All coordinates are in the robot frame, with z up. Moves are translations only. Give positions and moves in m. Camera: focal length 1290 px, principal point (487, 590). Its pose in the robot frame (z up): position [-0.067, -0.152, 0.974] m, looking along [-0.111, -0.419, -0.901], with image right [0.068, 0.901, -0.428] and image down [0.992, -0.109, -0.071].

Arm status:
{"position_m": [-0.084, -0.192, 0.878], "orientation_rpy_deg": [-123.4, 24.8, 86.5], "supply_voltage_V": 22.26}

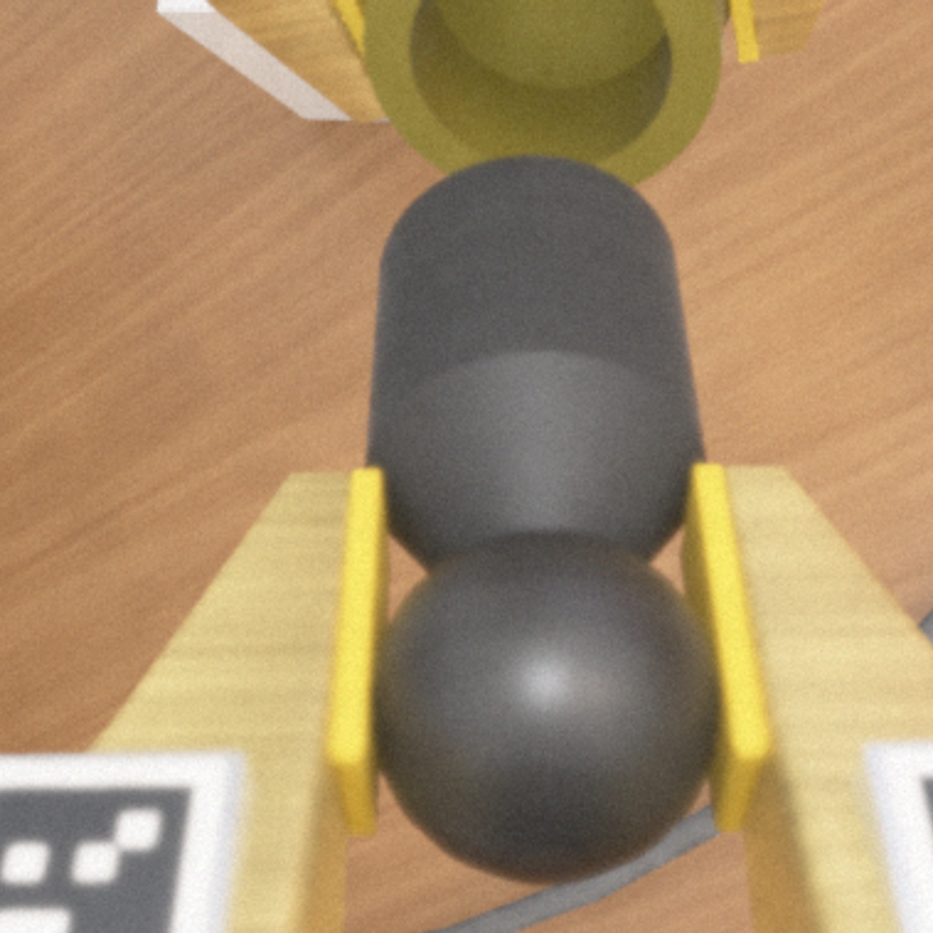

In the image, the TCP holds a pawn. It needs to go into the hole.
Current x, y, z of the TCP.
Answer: [-0.084, -0.192, 0.878]
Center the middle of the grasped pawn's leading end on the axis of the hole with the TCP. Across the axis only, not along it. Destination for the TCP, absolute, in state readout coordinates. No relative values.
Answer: [-0.084, -0.194, 0.879]
